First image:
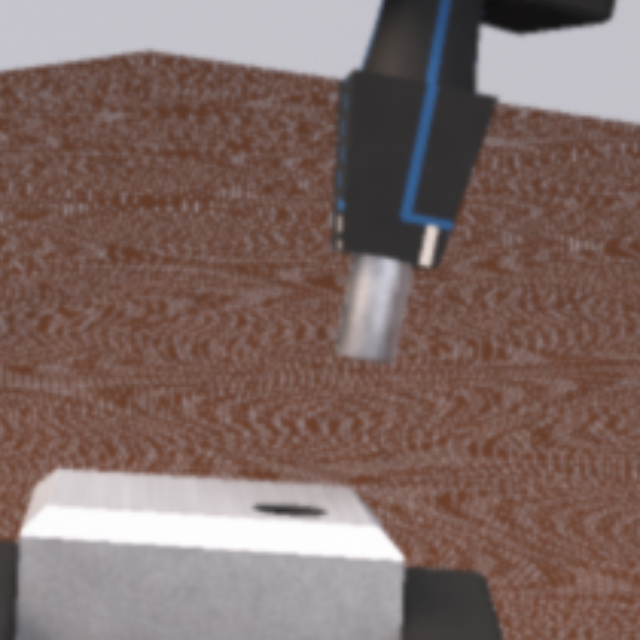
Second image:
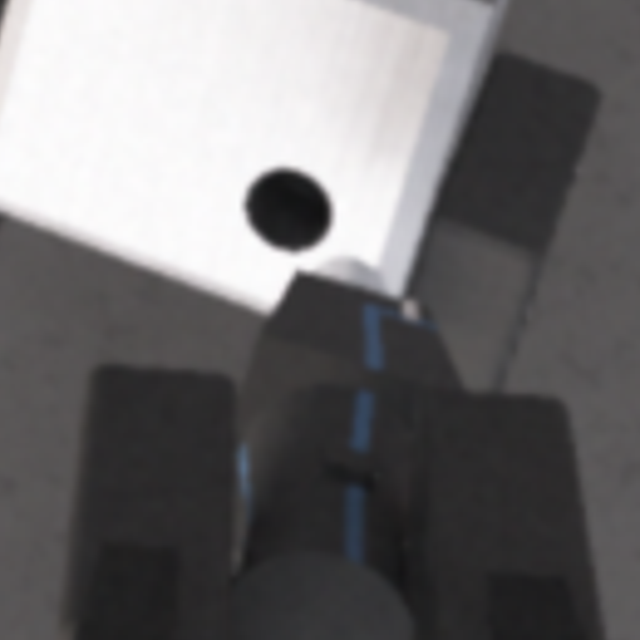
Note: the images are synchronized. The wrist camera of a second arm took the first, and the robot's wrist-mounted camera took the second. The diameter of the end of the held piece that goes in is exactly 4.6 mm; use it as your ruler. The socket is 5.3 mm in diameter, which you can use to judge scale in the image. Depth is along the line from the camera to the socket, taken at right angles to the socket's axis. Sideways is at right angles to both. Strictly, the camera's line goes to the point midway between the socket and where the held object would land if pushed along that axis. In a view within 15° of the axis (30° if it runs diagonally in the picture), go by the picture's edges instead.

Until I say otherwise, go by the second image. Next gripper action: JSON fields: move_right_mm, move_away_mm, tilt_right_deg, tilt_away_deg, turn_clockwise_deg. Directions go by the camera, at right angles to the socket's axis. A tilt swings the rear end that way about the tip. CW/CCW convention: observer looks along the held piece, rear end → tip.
{"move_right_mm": -5.0, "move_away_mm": 3.2, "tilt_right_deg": -8, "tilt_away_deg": 5, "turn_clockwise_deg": 0}
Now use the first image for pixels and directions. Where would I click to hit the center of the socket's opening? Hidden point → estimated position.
[289, 509]
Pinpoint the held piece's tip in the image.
[364, 359]
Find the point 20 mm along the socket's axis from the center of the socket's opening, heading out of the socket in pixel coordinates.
[299, 247]
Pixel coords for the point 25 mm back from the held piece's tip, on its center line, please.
[424, 44]
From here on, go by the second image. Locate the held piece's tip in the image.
[345, 290]
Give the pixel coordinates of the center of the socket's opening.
[288, 210]
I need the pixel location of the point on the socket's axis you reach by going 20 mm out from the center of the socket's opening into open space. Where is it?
[209, 357]
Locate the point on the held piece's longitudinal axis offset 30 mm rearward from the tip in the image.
[323, 552]
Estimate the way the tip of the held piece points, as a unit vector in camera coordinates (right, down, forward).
[0.16, -0.24, 0.96]
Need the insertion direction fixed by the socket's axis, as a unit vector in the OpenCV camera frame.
[0.32, -0.25, 0.92]
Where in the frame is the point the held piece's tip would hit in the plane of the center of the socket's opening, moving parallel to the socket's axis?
[385, 208]
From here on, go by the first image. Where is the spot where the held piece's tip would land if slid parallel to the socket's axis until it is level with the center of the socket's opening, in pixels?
[358, 509]
